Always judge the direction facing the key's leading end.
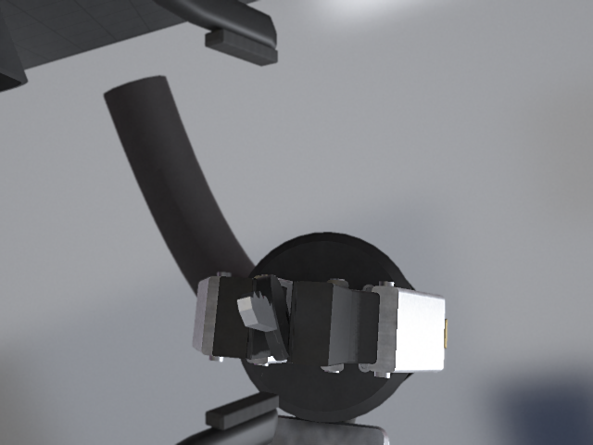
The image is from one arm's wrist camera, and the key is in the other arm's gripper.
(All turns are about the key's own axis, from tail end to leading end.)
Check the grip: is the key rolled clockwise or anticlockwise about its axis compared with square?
anticlockwise
